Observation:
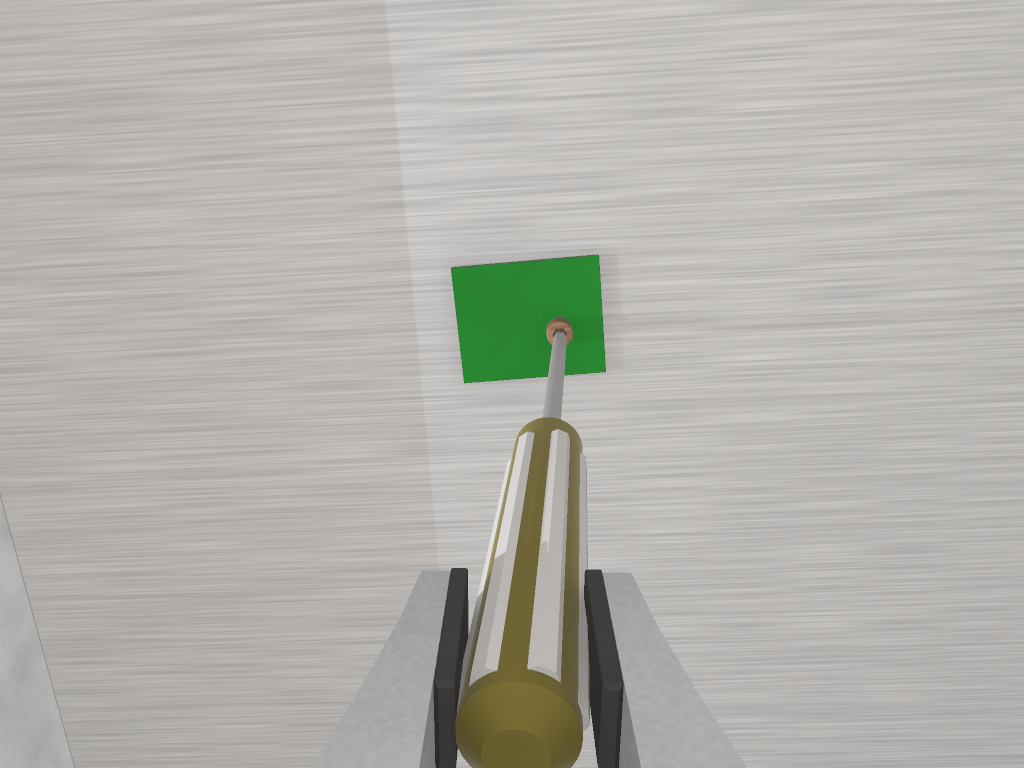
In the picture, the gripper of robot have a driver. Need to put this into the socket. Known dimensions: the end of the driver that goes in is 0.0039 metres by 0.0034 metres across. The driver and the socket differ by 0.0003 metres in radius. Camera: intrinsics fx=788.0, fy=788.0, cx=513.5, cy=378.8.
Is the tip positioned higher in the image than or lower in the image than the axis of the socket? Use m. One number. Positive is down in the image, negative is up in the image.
0.001

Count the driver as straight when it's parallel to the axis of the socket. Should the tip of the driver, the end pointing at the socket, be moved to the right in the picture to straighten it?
No

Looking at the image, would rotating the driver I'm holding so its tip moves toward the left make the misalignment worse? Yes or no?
No

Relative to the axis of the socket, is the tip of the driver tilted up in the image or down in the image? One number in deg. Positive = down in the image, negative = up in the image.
0

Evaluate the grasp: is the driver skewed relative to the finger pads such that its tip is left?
no

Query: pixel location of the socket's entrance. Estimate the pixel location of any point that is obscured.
(559,334)

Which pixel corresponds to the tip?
(560,337)

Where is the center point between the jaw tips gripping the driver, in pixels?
(525,604)

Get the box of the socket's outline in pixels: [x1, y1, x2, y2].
[552, 328, 567, 341]

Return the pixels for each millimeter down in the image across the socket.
3.4

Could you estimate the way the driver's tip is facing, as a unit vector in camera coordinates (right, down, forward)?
[0.08, -0.30, 0.95]

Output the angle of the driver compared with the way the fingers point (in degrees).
4

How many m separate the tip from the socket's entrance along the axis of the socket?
Unclear from nearly end-on: probably 0.000 to 0.016 m. A side view would help.

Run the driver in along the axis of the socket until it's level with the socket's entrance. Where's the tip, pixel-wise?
(560,336)
